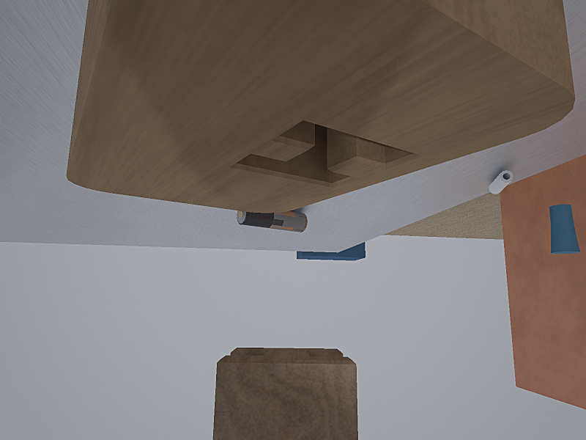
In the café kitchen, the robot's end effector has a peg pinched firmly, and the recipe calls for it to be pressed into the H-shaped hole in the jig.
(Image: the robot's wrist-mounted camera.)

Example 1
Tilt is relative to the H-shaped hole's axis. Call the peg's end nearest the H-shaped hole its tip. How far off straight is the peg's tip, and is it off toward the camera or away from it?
2°, away from the camera
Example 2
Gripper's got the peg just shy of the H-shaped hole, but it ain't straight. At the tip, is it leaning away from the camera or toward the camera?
Away
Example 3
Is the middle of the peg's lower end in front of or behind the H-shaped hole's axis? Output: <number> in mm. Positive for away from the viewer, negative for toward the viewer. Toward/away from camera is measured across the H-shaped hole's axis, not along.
+13.6
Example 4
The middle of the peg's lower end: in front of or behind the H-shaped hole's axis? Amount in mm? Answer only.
Behind, 13.6 mm
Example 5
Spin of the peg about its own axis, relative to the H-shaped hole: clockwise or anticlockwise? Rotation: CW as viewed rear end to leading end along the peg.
Anticlockwise
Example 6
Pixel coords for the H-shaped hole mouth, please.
(321, 161)
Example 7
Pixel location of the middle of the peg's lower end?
(286, 353)
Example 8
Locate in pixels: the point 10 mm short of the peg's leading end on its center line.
(286, 401)
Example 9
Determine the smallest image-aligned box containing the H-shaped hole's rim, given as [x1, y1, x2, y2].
[240, 124, 406, 185]
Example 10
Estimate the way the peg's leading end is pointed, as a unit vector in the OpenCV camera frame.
[0.01, -0.97, 0.23]
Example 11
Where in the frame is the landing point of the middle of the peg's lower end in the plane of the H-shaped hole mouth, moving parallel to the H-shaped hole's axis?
(289, 180)
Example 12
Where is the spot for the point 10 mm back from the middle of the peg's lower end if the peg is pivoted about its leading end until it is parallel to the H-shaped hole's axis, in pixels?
(286, 401)
